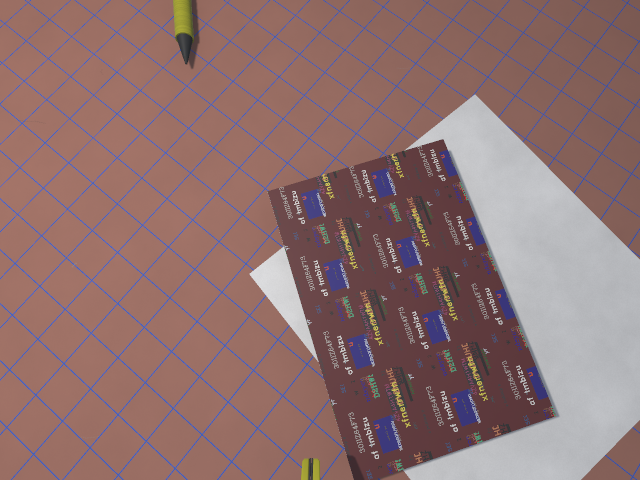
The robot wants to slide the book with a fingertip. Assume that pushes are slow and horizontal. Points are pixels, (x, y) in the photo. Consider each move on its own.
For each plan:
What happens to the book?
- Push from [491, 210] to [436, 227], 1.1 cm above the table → It slides, and turns counterclockwise by about 10° (seen from above).
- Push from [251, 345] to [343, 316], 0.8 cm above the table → It slides along with almost no turn.
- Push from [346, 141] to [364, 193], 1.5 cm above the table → It slides along with almost no turn.
